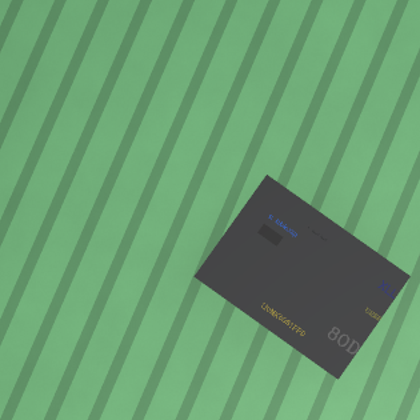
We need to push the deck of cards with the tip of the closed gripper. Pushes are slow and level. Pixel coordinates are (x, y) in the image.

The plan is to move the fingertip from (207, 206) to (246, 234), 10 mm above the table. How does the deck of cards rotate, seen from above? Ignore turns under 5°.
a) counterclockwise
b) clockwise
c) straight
c

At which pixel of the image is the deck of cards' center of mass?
(302, 275)

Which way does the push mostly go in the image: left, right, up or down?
right
